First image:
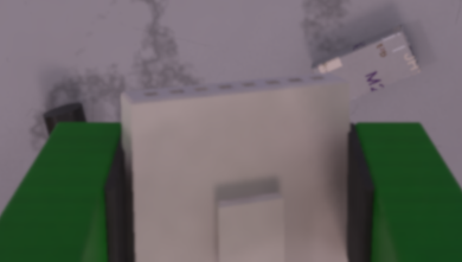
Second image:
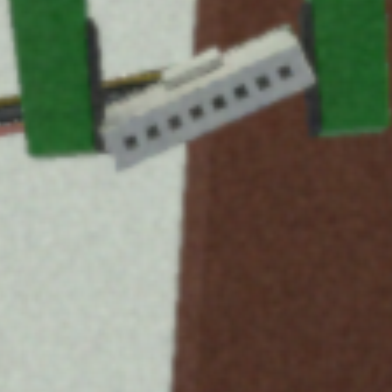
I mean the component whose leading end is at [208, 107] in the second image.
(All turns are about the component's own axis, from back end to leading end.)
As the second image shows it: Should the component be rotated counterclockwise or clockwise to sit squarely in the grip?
clockwise

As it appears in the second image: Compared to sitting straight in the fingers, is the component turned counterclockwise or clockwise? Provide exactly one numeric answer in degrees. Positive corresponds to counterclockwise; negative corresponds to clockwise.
19.9

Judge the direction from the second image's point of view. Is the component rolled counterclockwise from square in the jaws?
yes
